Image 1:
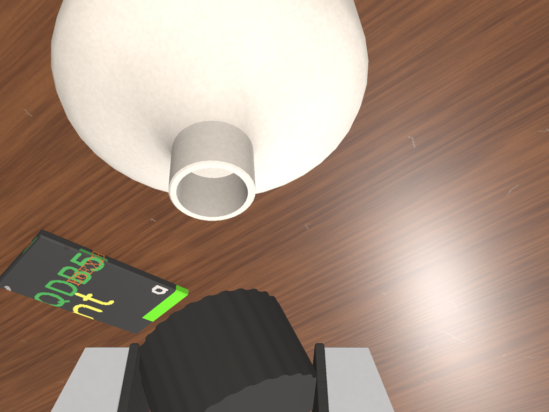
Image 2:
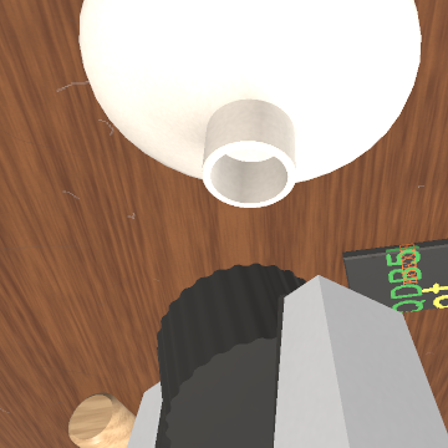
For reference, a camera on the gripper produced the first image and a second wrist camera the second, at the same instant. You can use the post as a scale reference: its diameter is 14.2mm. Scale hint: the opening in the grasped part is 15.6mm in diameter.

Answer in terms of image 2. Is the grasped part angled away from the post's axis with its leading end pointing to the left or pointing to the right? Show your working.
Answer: Leading end at [242, 332]
10 mm back along its center line: [259, 394]
If it were straight, that would be at [239, 413]
The difference has a component of 19.3 px to the right
At about 9.26 px/mm, that's 19.3 / 9.26 = 2.1 mm
Its back end leans asin(2.1 / 10) = 12° that way, so its leading end points to the left
Answer: left
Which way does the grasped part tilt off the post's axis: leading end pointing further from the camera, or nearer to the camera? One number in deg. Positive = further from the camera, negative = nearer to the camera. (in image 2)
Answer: +18
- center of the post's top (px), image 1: [212, 193]
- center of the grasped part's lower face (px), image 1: [211, 338]
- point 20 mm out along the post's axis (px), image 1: [210, 296]
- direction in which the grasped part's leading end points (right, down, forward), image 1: [-0.42, -0.68, 0.60]
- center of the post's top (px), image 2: [249, 177]
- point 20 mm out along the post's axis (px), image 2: [245, 287]
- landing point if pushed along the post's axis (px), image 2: [248, 176]
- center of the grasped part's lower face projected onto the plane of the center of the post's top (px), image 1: [213, 192]
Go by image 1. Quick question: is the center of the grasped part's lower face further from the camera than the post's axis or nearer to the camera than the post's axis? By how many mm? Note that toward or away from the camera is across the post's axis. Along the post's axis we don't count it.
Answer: nearer, 0.3 mm
